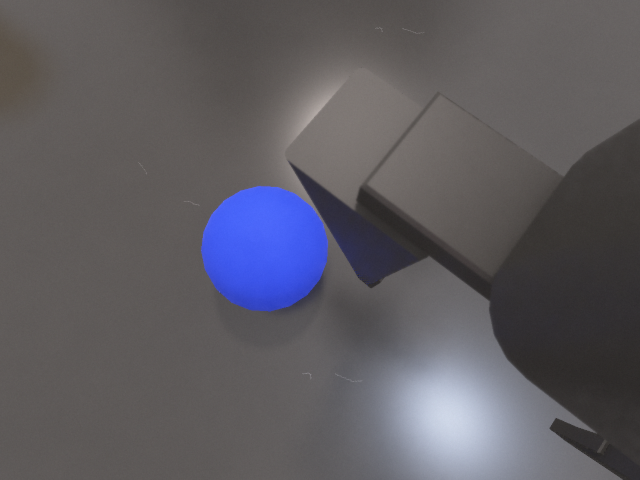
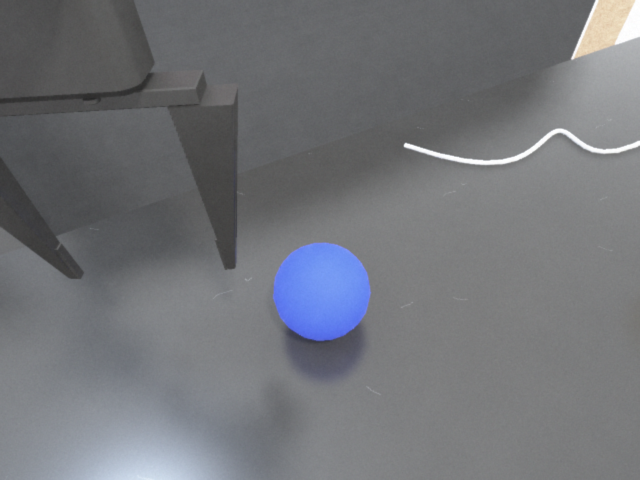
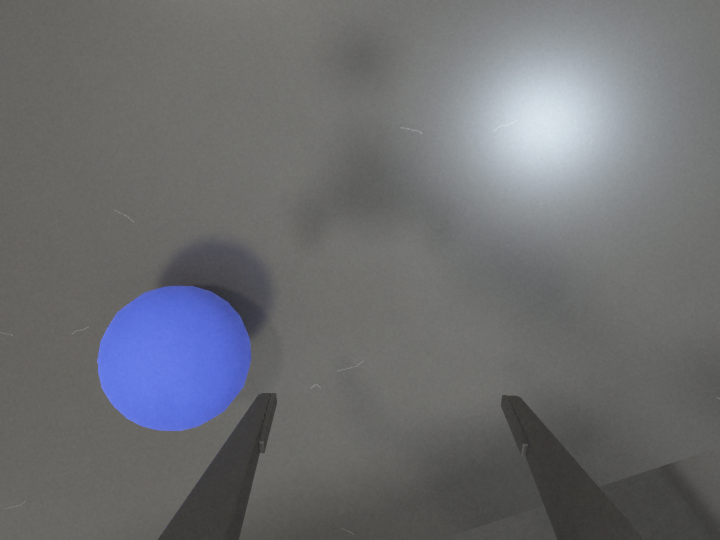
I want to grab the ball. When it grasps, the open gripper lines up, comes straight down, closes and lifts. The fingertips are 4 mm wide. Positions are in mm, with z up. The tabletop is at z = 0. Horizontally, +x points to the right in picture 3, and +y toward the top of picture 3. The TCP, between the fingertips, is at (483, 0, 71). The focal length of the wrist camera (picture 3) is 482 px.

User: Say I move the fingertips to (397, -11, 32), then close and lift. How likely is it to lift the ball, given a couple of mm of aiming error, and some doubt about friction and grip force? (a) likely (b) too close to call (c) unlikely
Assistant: a
